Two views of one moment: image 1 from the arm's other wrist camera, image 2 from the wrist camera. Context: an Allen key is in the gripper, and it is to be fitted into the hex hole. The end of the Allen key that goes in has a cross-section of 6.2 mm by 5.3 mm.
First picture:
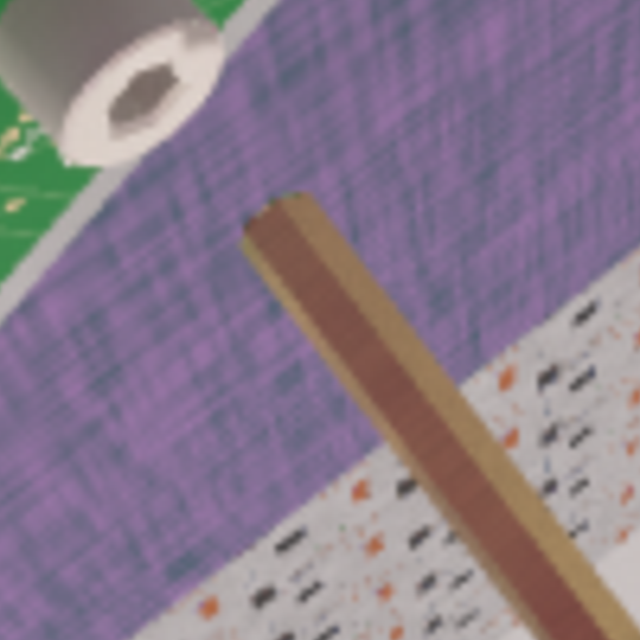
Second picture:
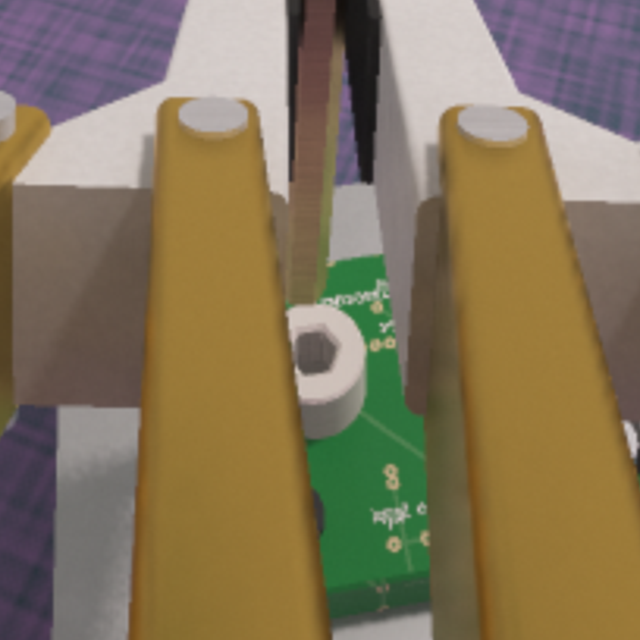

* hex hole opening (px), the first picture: [147, 99]
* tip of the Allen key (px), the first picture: [270, 215]
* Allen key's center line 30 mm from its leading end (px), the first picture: [537, 568]
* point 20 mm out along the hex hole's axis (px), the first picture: [332, 312]
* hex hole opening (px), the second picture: [312, 350]
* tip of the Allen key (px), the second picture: [301, 288]
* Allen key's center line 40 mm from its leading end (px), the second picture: [316, 40]
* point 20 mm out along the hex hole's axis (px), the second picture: [307, 253]
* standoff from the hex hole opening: 12 mm
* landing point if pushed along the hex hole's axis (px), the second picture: [305, 343]
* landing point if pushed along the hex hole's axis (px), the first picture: [163, 92]
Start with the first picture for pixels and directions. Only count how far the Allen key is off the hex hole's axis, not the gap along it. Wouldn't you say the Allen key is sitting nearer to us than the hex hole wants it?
No
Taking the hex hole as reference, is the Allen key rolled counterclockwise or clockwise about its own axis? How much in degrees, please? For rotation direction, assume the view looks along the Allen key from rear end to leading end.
clockwise, 8.1 degrees
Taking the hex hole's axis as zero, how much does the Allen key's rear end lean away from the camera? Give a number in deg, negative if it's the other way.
+5.4
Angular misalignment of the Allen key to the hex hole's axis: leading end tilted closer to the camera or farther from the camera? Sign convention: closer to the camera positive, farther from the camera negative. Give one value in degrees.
+5.4
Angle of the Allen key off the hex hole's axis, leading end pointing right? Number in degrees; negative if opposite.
+3.7
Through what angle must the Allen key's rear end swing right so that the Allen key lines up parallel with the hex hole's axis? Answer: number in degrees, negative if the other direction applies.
+3.7
